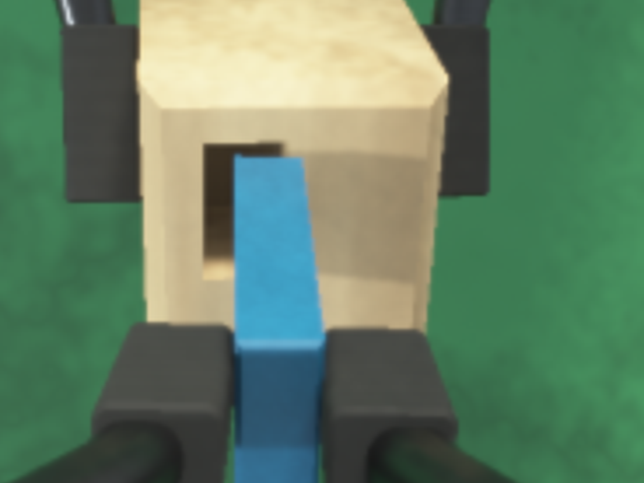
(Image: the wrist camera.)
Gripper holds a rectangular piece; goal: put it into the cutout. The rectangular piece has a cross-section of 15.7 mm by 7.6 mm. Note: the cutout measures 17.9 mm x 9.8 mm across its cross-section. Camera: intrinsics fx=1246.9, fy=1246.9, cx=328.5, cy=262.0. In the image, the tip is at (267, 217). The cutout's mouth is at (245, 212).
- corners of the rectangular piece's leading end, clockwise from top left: (239, 159), (297, 159), (293, 273), (238, 273)
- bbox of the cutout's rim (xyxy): [202, 142, 288, 279]
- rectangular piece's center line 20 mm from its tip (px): (272, 303)
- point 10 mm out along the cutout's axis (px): (250, 253)
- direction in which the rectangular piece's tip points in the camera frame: [-0.07, -0.47, 0.88]
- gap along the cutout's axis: 3 mm
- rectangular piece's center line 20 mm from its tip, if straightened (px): (283, 306)
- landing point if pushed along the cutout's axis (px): (265, 206)

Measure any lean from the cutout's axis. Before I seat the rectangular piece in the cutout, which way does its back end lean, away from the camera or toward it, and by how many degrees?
Toward the camera, by 2 degrees.

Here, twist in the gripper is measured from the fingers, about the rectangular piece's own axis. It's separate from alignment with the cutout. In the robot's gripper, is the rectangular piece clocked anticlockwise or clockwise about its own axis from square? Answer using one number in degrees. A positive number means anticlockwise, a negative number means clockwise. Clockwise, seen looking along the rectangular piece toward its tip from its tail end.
0

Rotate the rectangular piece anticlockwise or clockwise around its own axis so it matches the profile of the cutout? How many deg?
0°

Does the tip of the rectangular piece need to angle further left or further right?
Further left

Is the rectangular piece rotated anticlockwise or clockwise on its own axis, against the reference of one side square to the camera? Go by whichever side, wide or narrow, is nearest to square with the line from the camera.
clockwise
